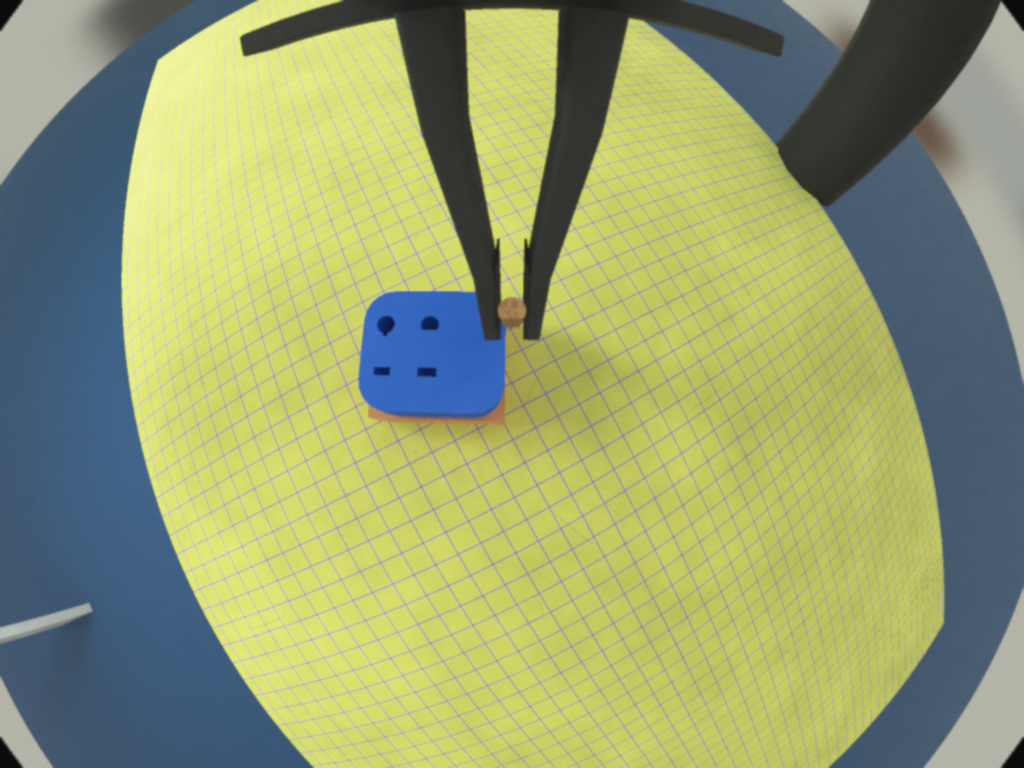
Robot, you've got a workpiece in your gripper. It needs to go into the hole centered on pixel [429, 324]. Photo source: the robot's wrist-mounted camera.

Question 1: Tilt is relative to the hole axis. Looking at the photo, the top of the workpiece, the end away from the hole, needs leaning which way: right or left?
right

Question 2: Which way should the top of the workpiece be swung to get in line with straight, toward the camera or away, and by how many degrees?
Away from the camera, 16°

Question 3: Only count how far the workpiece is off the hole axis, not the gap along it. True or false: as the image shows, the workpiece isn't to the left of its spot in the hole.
True
